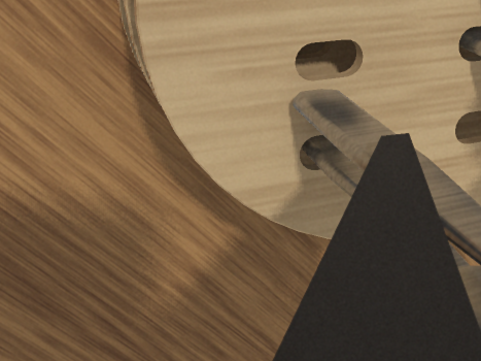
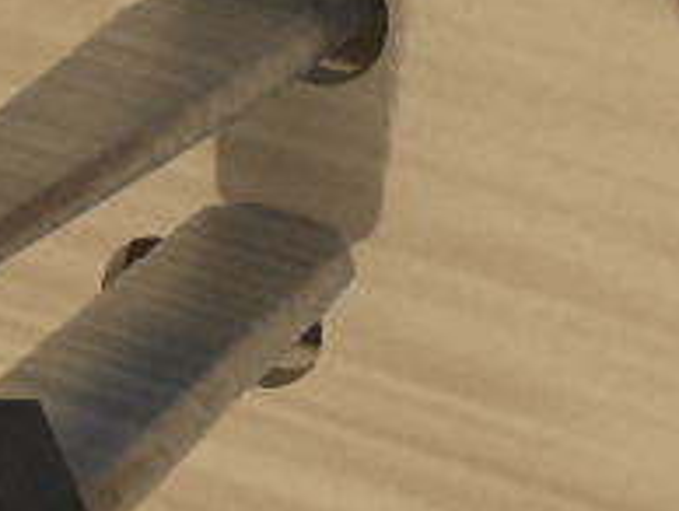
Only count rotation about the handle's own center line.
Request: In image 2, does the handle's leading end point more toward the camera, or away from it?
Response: Away
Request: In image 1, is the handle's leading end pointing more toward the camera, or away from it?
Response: Away
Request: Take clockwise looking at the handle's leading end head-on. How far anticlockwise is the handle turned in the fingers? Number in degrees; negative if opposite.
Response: 8
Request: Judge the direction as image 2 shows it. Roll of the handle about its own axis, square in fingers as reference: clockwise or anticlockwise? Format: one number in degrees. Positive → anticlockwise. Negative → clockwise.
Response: -8
